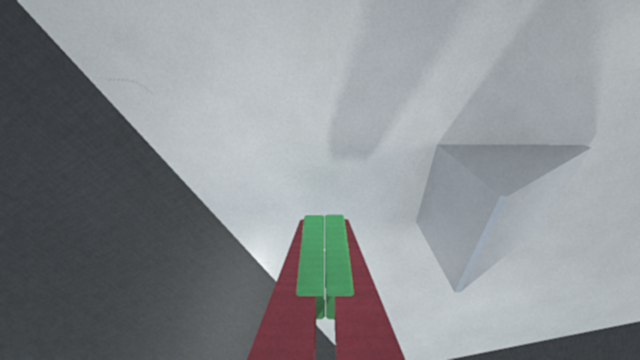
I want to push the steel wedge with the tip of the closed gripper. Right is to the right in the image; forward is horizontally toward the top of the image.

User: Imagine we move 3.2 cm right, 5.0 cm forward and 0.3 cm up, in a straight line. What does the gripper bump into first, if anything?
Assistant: Nothing
